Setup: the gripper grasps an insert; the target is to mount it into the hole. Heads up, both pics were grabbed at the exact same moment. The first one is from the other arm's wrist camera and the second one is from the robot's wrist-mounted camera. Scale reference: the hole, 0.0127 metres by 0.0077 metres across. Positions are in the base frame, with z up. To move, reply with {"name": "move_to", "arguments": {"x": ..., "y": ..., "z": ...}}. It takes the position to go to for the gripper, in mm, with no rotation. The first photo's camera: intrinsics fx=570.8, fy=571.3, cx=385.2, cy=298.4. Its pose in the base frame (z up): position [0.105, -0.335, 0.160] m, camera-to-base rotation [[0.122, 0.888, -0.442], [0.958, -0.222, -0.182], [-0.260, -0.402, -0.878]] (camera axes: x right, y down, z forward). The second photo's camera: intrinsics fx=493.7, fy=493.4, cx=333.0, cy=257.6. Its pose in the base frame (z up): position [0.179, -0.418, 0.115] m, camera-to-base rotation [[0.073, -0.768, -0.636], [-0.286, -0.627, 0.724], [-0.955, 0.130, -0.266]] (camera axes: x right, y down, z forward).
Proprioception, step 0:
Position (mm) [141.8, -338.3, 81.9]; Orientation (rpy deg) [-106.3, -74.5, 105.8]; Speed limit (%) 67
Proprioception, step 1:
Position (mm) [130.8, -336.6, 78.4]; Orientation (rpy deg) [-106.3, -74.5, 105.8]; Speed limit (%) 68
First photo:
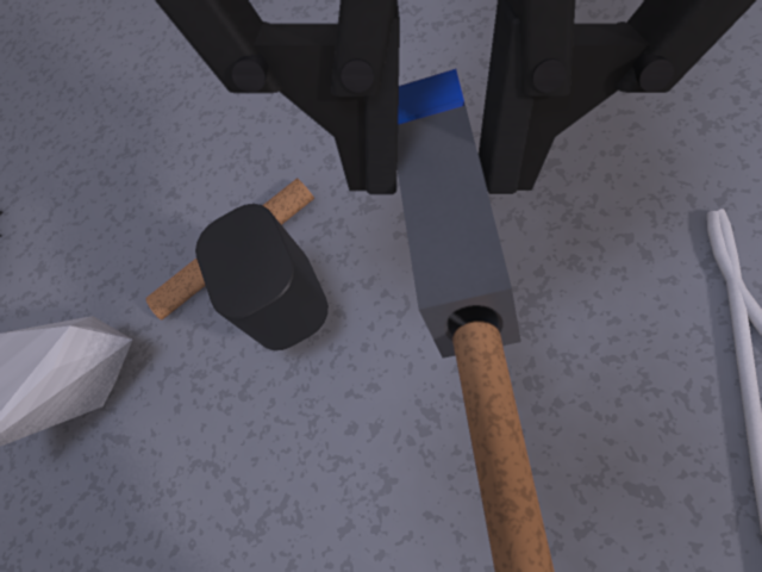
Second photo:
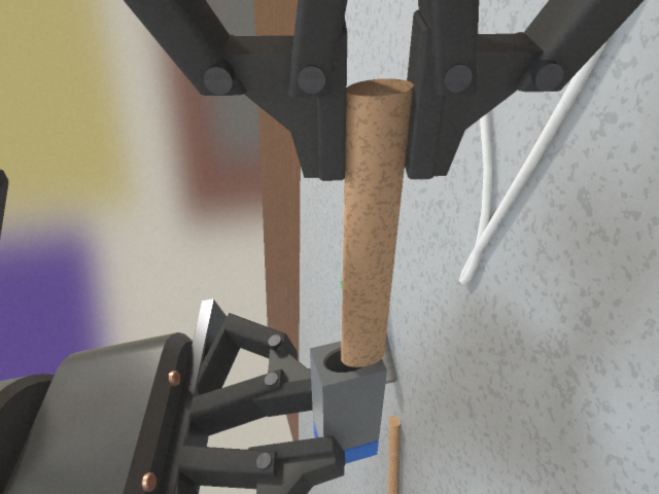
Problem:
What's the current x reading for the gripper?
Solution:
130.8 mm
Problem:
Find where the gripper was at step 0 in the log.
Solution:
[141.8, -338.3, 81.9]
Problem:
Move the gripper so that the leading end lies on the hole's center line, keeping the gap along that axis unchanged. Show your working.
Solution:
Now at [130.8, -336.6, 78.4]
Move by [-0.3, 0.1, 4.4]
x: 130.8 - 0.3 = 130.5
y: -336.6 + 0.1 = -336.5
z: 78.4 + 4.4 = 82.8
Answer: {"name": "move_to", "arguments": {"x": 130.5, "y": -336.5, "z": 82.8}}
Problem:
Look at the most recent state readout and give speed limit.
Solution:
68%
